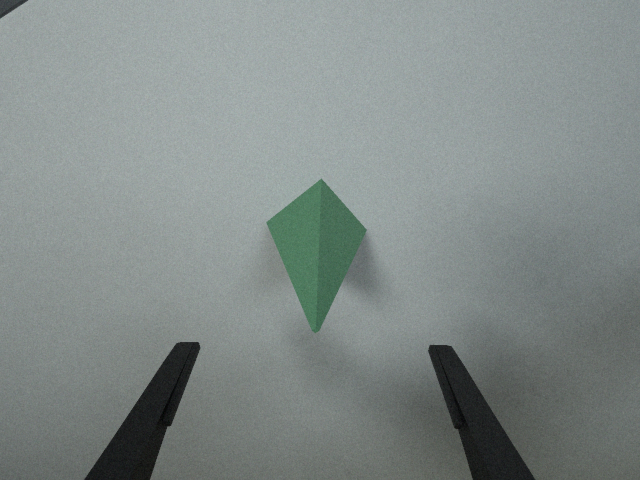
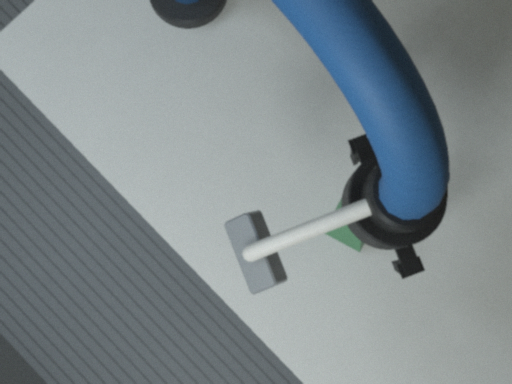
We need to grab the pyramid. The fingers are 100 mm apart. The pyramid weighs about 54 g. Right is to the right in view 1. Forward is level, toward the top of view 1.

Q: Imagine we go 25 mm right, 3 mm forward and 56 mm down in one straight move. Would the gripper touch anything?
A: No
